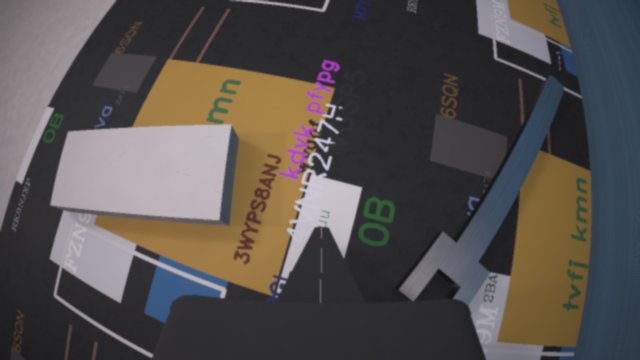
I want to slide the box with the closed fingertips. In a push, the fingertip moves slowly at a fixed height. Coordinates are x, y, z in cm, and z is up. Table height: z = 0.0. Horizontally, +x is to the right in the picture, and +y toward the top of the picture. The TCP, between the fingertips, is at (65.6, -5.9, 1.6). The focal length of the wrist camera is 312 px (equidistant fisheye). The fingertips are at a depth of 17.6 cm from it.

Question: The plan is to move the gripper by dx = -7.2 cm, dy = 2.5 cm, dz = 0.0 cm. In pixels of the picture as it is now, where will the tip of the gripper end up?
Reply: (203, 187)

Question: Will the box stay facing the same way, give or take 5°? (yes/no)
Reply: yes
